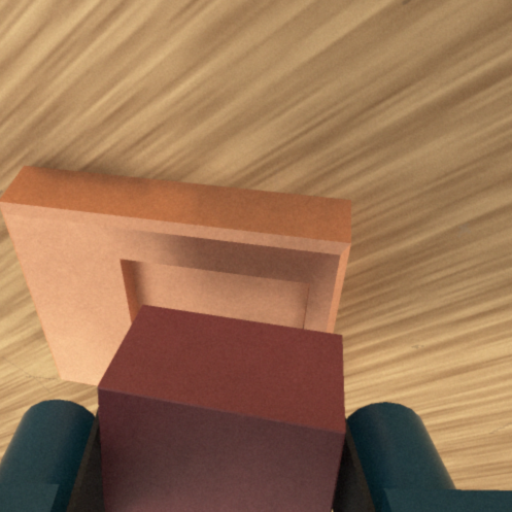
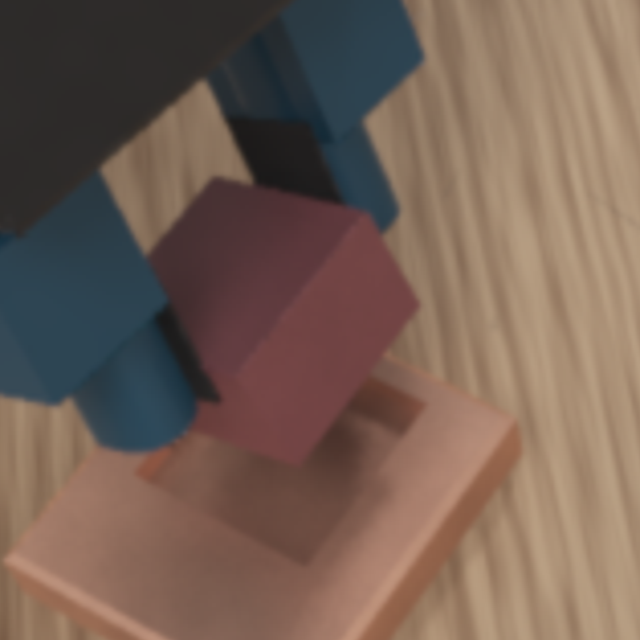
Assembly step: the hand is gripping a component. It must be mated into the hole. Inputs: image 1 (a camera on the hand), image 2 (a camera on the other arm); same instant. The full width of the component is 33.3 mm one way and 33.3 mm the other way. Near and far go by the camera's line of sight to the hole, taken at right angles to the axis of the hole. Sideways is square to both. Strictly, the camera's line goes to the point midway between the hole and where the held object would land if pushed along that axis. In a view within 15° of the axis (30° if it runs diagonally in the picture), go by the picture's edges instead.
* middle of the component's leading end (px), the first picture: (233, 397)
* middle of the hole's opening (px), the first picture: (213, 329)
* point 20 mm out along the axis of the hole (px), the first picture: (192, 425)
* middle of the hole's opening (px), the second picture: (281, 438)
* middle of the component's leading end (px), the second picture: (285, 362)
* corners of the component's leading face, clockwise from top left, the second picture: (272, 265), (422, 306), (299, 468), (150, 417)
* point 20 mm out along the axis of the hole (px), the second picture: (256, 370)
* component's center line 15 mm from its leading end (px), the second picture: (242, 297)
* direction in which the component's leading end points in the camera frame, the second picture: [0.33, 0.60, 0.73]
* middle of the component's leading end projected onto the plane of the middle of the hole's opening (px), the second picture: (301, 409)
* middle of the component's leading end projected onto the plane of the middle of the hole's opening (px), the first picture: (244, 333)
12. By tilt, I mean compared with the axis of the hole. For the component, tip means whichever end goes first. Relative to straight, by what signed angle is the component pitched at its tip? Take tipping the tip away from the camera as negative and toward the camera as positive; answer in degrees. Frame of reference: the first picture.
-18°
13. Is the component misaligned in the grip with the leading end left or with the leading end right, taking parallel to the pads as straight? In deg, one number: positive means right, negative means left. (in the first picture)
+10
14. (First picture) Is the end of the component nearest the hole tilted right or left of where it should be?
right
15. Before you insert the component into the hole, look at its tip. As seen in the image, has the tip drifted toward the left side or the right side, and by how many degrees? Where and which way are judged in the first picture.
The right side, 3 degrees
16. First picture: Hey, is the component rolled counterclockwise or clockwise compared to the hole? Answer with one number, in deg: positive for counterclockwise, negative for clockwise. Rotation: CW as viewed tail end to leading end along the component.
0
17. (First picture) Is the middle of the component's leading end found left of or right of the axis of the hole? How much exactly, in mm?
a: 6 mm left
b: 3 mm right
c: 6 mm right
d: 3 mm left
c
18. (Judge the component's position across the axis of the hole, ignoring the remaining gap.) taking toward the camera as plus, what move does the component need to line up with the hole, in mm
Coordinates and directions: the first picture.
-1 mm
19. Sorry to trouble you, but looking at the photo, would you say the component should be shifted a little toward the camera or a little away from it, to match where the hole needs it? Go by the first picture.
away
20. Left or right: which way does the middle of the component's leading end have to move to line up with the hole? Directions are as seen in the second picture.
left
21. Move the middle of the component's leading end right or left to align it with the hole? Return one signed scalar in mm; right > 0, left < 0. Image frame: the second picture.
-5
